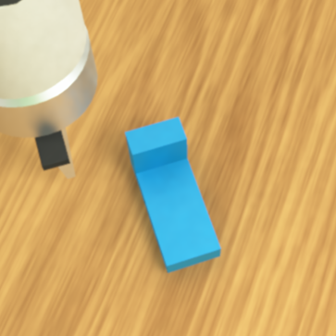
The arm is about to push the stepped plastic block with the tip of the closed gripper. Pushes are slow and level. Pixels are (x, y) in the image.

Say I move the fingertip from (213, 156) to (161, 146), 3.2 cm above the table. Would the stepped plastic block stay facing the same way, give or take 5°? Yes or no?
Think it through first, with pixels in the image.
In the image, it goes mostly left.
The center of mass is at (169, 188). Projected to the push's height, it's at (168, 177).
The push's line passes above the center of mass.
Pushing left, above the center of mass, turns it counterclockwise.
Answer: No
